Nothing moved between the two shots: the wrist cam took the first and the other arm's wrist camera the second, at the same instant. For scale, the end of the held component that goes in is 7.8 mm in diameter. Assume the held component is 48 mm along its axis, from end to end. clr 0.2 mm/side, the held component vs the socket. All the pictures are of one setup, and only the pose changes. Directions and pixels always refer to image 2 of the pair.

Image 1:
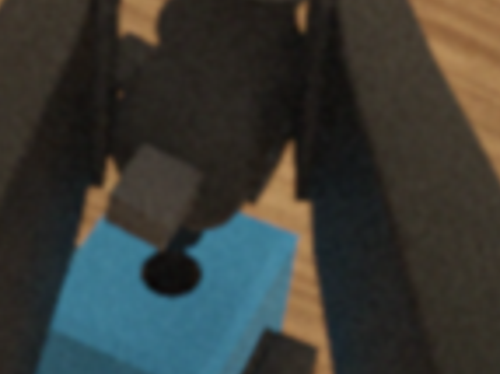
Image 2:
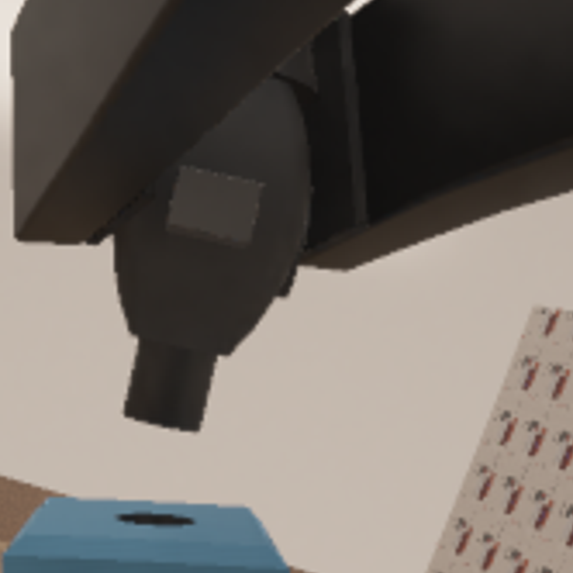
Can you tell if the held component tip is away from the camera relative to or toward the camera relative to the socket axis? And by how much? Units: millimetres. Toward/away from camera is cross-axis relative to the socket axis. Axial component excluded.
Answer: 0 mm

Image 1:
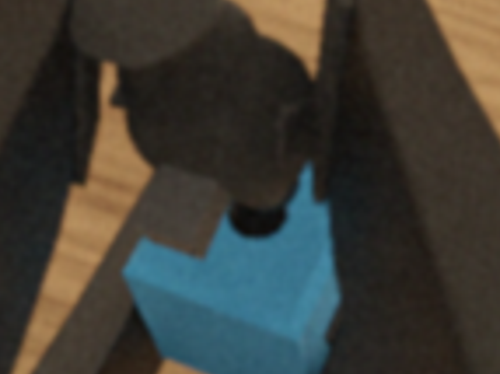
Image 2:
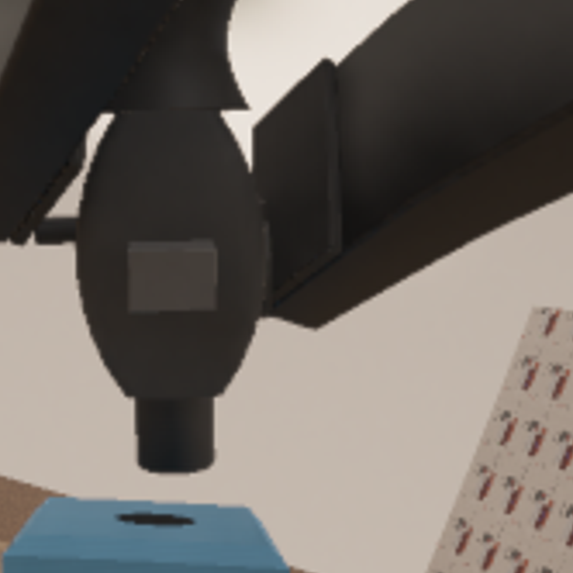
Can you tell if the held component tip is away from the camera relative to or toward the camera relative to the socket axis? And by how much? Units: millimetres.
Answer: Away, 2 mm
